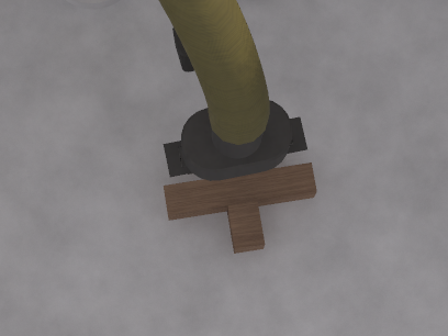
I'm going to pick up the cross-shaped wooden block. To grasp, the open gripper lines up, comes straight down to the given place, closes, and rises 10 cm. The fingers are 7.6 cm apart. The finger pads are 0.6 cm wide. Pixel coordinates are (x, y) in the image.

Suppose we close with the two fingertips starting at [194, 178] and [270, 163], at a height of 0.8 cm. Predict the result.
It's held firmly, and lifts cleanly.
